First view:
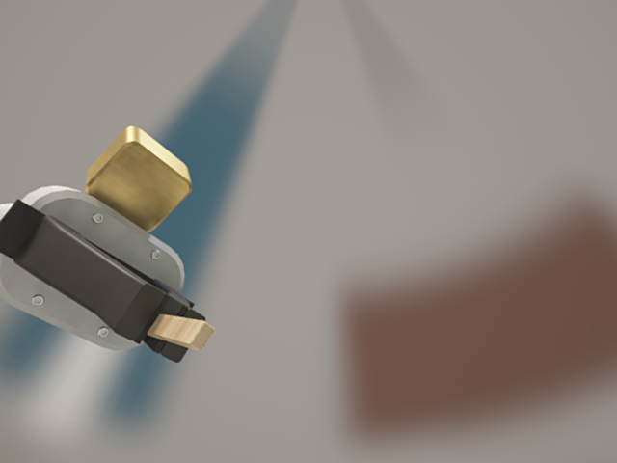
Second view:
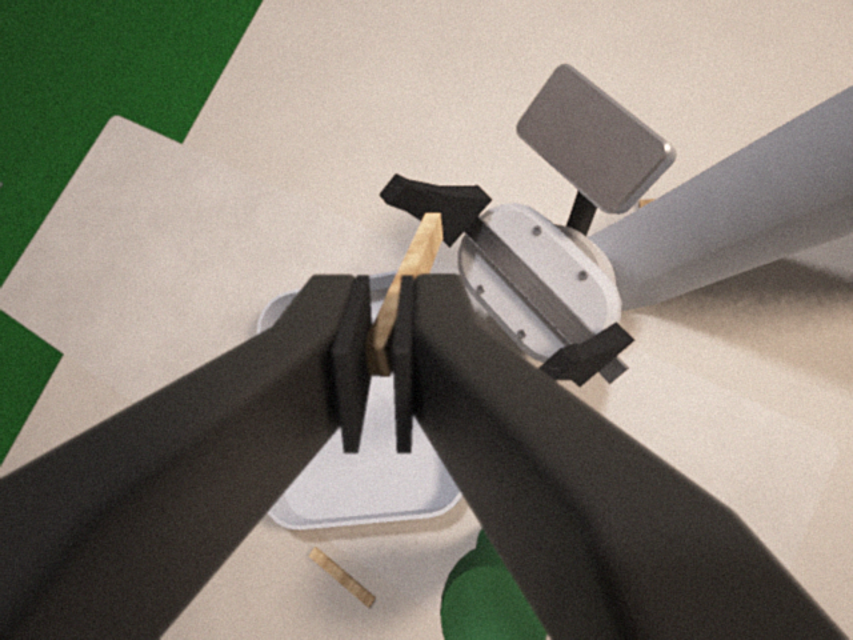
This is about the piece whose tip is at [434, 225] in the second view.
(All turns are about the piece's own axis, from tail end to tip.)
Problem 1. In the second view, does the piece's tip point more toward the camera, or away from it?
away

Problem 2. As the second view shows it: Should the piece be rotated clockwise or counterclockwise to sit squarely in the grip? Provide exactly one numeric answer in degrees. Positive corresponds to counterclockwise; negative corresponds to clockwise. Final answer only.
-7
